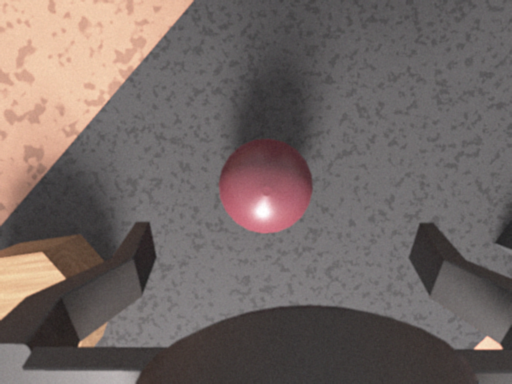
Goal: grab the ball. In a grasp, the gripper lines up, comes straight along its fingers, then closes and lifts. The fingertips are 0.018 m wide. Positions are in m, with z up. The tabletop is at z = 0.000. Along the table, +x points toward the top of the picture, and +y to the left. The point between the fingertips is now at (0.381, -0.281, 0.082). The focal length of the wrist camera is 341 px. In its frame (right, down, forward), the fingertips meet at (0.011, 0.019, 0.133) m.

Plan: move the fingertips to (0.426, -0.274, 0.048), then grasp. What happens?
The fingers miss it, and close on air.

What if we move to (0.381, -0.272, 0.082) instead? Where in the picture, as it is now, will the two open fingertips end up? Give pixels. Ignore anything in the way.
(130, 240) and (390, 241)

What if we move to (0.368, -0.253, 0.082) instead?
(83, 272) and (340, 273)

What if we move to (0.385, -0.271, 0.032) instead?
(161, 210) and (351, 211)

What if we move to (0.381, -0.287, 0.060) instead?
(180, 227) and (404, 228)
